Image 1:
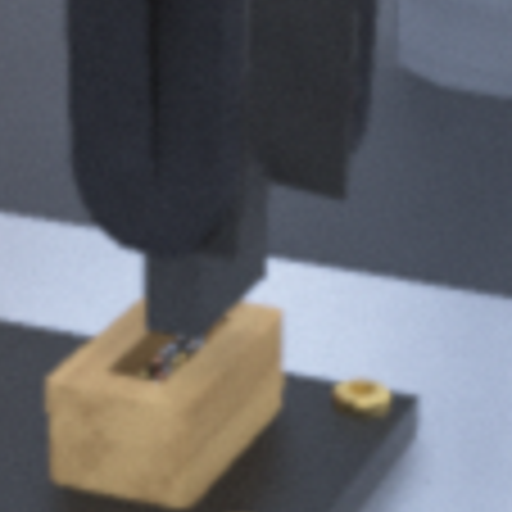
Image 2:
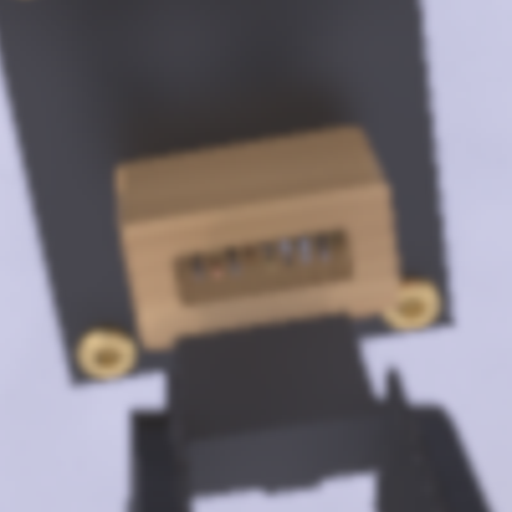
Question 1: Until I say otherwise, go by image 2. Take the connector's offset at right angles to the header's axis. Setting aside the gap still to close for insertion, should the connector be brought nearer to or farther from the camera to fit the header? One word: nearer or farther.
nearer
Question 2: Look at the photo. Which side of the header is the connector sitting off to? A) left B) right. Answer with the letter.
A
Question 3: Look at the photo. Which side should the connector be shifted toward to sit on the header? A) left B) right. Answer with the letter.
B
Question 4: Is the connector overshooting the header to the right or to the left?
left
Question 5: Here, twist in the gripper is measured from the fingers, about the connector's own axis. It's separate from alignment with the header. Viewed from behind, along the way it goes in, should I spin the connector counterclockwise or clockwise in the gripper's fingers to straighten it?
clockwise
